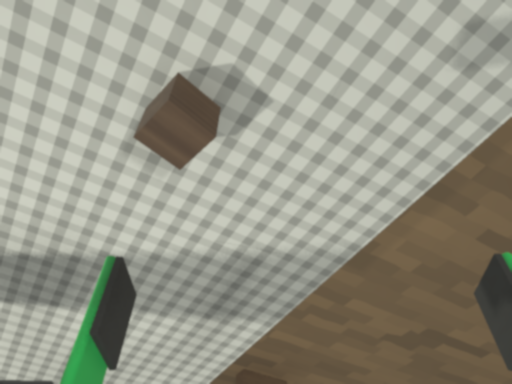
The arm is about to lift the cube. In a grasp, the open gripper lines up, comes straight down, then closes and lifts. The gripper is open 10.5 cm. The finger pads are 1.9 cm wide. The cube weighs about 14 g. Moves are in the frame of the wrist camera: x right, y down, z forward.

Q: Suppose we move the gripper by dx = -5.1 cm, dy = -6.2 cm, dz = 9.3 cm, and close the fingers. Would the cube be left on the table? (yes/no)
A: no

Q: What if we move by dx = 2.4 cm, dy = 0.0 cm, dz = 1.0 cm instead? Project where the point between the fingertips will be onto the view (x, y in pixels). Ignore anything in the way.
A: [375, 268]

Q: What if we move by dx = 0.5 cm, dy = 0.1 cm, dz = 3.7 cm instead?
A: [305, 259]

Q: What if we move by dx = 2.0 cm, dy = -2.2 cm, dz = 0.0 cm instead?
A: [369, 202]

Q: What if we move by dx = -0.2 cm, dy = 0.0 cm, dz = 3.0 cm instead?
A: [289, 258]
